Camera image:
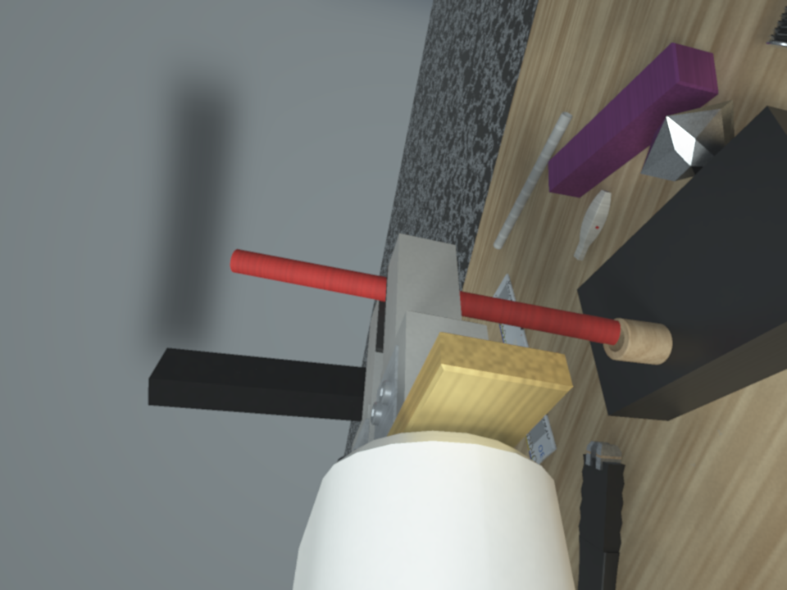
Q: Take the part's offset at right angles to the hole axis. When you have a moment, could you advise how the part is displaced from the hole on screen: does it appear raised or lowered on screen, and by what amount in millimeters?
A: Raised, 1.6 mm
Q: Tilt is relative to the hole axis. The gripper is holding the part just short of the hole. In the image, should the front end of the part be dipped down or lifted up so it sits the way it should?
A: up
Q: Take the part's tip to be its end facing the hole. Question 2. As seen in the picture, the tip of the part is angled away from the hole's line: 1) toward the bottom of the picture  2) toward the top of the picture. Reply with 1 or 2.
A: 1
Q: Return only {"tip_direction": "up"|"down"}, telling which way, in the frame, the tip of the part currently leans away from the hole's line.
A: {"tip_direction": "down"}
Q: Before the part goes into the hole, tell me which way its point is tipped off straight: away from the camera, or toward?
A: Toward
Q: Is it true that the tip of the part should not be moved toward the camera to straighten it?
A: Yes
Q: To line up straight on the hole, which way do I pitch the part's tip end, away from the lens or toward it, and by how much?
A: Away from the lens, 15°
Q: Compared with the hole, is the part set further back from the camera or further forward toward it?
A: Further forward
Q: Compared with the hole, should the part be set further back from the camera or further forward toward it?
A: Further back
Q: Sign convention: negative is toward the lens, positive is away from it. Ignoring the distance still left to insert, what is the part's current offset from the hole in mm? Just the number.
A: -1.3
